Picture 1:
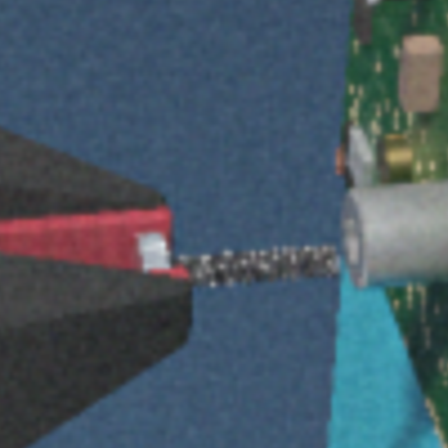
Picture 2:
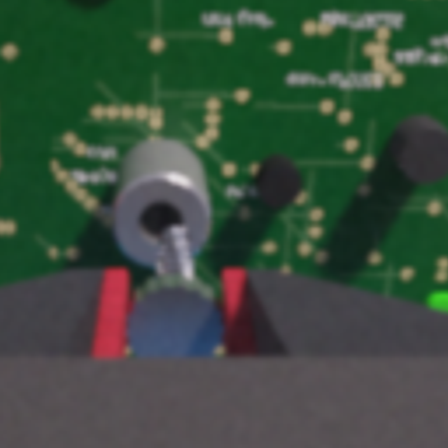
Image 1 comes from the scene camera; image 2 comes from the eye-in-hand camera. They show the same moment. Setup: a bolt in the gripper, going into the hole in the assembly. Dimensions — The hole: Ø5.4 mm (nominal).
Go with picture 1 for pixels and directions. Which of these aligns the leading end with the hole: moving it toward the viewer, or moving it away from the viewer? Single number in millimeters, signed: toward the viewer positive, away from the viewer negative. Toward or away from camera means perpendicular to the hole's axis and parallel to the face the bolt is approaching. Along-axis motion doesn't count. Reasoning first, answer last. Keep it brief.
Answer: Picture 1: leading end at (335, 260), hole at (352, 239)
Picture 2: leading end at (174, 242), hole at (161, 223)
Let g be the gap along the axis, d the offset away from picture 1's camera, and s the offset downward in picture 1
s ≈ 2.2 mm
In picture 1 it looks 2.2 mm out along the axis: 0.98 g + 0.22 d = 2.2
In picture 2 it looks 1.5 mm across the axis (right is positive): -0.81 d + 0.58 s = 1.5
Solving: g = 2.3 mm, d = -0.3 mm
Final answer: -0.3
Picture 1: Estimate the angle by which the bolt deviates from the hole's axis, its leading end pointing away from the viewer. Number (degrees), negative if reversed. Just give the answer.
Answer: -1
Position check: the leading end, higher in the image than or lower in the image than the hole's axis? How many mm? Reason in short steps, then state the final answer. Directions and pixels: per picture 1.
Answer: Leading end at (335, 260), hole at (352, 239)
Gap along the axis ≈ 2.3 mm
Pushed straight in, it lands at (354, 258)
Its miss has a component of 19.0 px toward the bottom of the picture
Scale that way ≈ 8.62 px/mm
Offset = 19.0 / 8.62 = 2.2 mm
Final answer: 2.2 mm lower
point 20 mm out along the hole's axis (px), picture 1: (183, 256)
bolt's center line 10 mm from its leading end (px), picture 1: (250, 267)
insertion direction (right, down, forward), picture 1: [0.99, -0.10, 0.09]
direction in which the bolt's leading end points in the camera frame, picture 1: [0.99, -0.08, 0.07]
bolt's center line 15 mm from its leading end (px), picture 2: (174, 295)
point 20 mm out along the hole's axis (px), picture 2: (163, 292)
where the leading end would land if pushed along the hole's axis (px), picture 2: (174, 235)
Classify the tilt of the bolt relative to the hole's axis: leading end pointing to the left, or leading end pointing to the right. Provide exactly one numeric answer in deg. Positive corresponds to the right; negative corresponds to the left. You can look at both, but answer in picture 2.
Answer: 1
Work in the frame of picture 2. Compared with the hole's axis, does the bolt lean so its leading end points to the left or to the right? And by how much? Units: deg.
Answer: 1 degree right
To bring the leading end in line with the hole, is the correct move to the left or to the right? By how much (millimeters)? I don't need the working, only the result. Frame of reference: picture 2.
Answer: 1.5 mm left
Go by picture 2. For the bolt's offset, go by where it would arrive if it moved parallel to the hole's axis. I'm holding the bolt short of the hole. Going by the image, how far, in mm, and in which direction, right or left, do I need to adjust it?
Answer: 1.5 mm, left
